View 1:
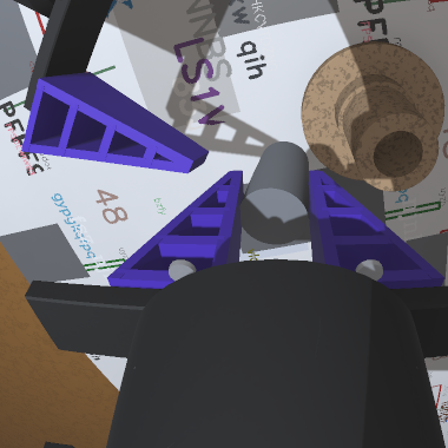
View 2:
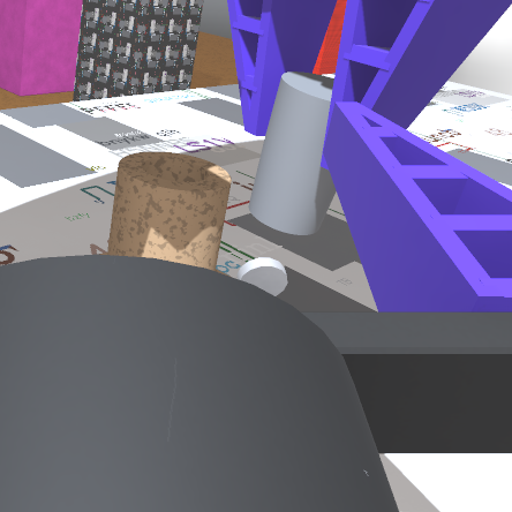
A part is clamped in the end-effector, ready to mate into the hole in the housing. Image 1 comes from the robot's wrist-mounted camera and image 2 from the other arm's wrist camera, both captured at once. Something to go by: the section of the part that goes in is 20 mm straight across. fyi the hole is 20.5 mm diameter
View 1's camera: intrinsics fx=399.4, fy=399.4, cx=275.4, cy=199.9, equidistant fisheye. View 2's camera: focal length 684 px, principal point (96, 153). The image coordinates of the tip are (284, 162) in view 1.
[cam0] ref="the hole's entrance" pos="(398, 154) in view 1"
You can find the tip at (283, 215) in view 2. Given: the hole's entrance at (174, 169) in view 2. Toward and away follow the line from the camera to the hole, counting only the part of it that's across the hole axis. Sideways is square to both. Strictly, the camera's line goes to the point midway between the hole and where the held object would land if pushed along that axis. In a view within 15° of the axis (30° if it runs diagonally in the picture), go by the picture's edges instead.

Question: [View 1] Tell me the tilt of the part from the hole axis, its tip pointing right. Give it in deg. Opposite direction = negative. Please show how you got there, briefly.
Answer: Tip at (284, 162)
30 mm back along its center line: (274, 210)
If it were straight, that would be at (286, 208)
The difference has a component of 11.9 px left
At about 3.19 px/mm, that's 11.9 / 3.19 = 3.7 mm
Its tail end leans asin(3.7 / 30) = 7° that way, so its tip points right
Answer: 7

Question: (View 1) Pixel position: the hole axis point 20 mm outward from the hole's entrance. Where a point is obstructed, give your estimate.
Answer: (413, 180)

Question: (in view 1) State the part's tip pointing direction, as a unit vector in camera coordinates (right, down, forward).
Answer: [0.12, -0.56, 0.82]

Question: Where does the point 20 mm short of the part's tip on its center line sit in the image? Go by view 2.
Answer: (308, 143)

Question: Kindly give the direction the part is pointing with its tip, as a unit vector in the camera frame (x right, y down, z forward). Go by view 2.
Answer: [-0.18, 0.90, 0.40]

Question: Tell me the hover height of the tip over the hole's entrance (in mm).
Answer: 4.2

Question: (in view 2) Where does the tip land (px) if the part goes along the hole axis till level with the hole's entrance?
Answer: (280, 231)

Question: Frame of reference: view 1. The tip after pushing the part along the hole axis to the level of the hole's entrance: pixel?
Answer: (284, 157)

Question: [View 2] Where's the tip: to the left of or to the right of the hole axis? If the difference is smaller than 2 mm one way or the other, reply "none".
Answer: right

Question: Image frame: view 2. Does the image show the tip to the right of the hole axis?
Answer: yes
